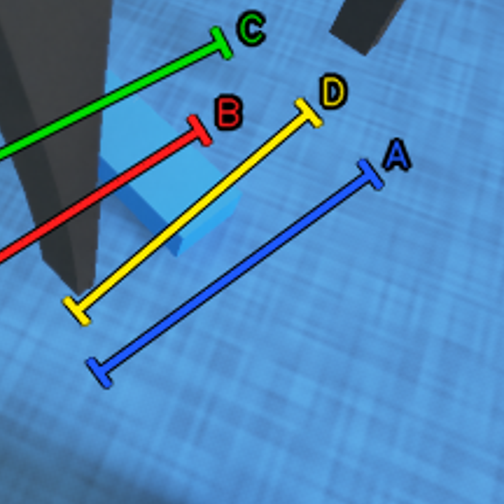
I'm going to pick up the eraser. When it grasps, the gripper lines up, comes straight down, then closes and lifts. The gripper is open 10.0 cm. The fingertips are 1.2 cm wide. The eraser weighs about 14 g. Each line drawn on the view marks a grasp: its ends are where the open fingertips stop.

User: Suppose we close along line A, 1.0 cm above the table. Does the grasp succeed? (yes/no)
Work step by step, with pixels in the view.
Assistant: Open fingertips: (99, 372) and (370, 174)
Way in: clear.
Between the pads: nothing. They close 0.9 cm to the side of it.
Answer: no
